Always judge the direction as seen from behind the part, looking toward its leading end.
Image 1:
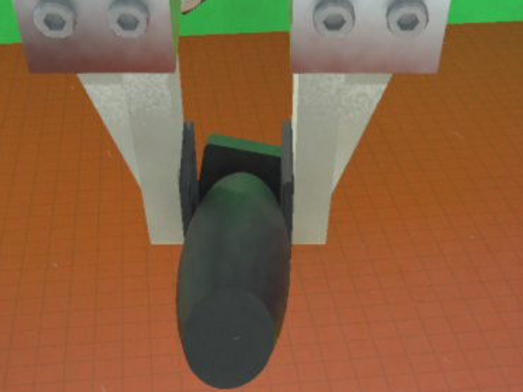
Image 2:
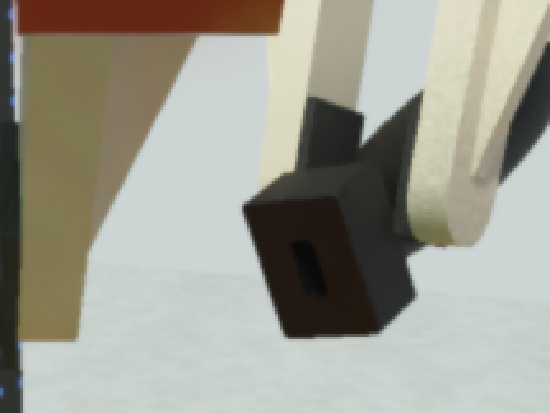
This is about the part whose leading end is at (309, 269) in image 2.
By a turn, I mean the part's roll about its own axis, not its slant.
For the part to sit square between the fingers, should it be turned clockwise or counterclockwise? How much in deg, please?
11° counterclockwise
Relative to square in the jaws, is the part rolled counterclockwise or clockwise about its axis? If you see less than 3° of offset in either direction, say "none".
Clockwise
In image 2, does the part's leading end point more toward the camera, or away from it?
Toward
